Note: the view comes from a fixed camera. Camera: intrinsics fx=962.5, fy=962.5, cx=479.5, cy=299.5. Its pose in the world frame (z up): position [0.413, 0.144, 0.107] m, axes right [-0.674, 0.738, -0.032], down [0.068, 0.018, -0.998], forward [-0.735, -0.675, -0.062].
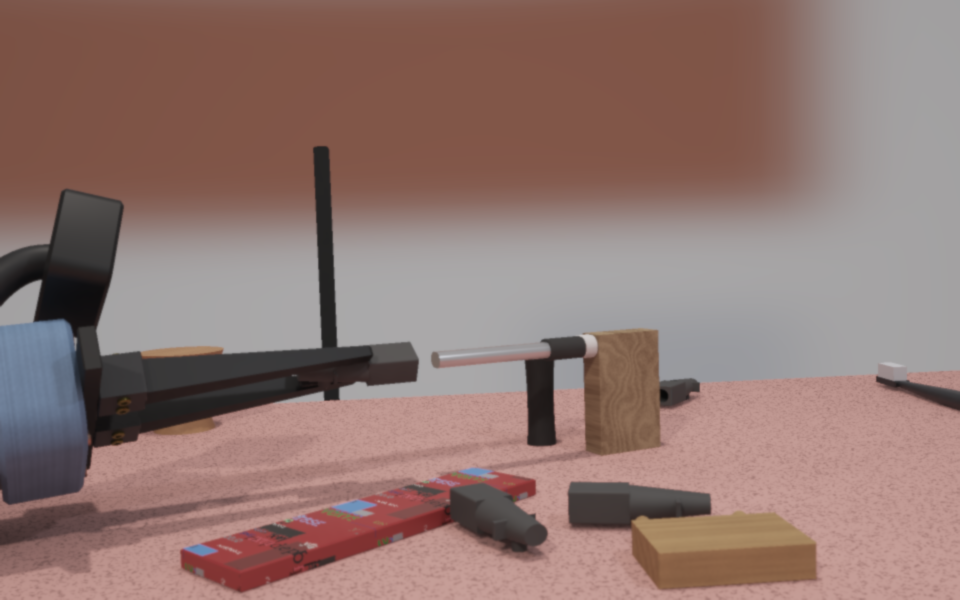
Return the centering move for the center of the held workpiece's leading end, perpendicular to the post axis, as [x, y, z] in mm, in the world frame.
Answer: [-1.4, -3.7, -0.8]

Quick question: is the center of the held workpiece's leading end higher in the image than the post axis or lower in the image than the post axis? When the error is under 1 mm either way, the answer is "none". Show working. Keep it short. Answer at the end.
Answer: Leading end at (413, 361), post at (435, 360)
Gap along the axis ≈ 12.3 mm
Pushed straight on, it lands at (439, 359)
Its miss has a component of 0.6 px up in the image
Scale that way ≈ 2.23 px/mm
Offset = 0.6 / 2.23 = 0.3 mm
Final answer: none

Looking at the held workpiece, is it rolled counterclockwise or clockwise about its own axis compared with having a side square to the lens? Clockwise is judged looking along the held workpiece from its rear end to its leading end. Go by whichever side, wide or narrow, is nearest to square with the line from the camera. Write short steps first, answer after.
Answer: Across its leading end, its midline runs from (412, 372) to (414, 350)
Square to the camera, that would run from (414, 375) to (412, 347)
So it's rolled about 35° clockwise
Final answer: clockwise

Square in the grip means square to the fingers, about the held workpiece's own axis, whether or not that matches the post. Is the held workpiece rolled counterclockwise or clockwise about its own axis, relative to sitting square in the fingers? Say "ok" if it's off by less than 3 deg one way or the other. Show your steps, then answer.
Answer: Across its leading end, its midline runs from (412, 372) to (414, 350)
Square in the fingers, that would run from (410, 367) to (416, 355)
So it's rolled about 31° counterclockwise
Final answer: counterclockwise

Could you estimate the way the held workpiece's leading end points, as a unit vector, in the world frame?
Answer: [-0.89, 0.46, 0.01]

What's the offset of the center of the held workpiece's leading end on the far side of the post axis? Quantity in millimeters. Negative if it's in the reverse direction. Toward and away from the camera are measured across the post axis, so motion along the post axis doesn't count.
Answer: -4.1

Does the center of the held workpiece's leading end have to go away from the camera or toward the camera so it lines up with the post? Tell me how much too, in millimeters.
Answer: away, 4.1 mm

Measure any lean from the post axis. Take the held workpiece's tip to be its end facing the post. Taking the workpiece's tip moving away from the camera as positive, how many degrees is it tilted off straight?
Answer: -6°

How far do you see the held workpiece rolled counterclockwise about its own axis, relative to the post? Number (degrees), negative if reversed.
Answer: -28

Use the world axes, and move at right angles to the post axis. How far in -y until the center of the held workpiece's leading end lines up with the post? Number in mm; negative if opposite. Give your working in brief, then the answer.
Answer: Move down in the image ≈ 0.3 mm, along [0.05, 0.12, -0.99]
Move away from the camera ≈ 4.1 mm, along [-0.36, -0.92, -0.13]
y: 0.3 × 0.12 + 4.1 × -0.92 = -3.7 mm
Final answer: 3.7

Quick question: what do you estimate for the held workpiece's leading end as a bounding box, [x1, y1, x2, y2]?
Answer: [407, 340, 419, 382]

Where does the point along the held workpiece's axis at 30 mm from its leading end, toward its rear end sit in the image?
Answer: (346, 367)

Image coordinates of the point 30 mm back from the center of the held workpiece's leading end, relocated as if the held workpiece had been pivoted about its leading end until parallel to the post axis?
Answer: (348, 367)
